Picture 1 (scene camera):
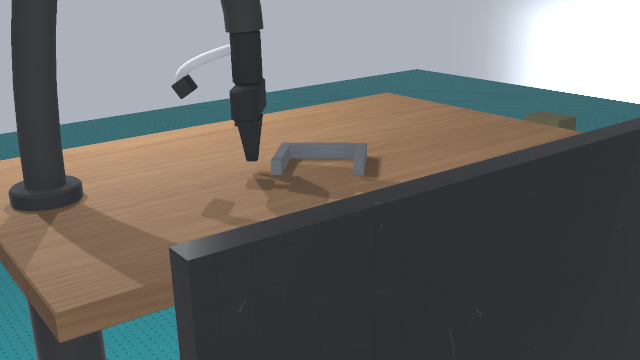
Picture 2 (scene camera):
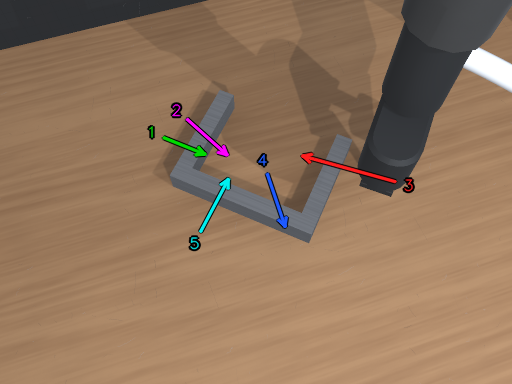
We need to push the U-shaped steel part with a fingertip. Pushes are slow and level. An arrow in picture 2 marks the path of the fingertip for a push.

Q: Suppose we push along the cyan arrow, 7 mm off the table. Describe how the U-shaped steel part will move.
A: It slides, and turns clockwise by about 10° (seen from above).
